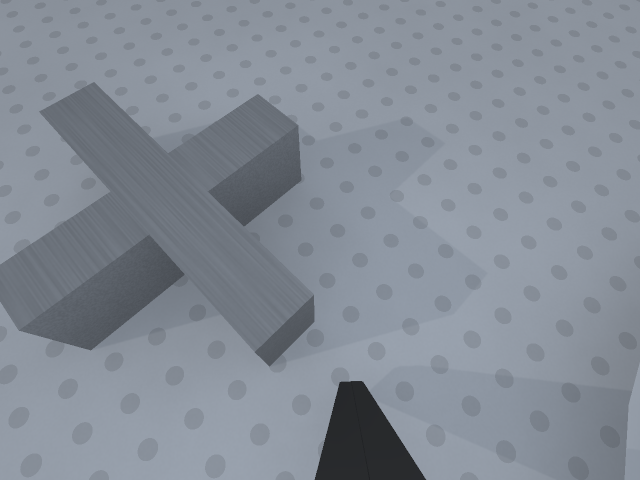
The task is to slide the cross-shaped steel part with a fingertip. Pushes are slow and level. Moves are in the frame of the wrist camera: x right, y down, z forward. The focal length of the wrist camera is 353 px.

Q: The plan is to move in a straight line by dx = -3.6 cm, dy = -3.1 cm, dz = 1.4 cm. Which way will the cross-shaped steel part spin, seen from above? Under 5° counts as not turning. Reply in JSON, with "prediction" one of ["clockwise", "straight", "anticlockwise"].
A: {"prediction": "straight"}
